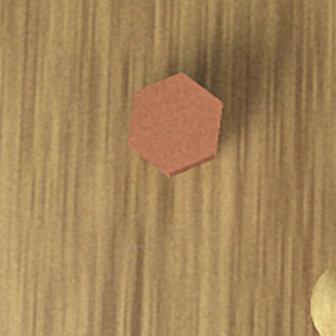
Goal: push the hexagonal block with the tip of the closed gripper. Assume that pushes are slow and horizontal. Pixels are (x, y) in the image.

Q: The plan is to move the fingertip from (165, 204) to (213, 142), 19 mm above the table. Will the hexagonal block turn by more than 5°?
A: Yes.
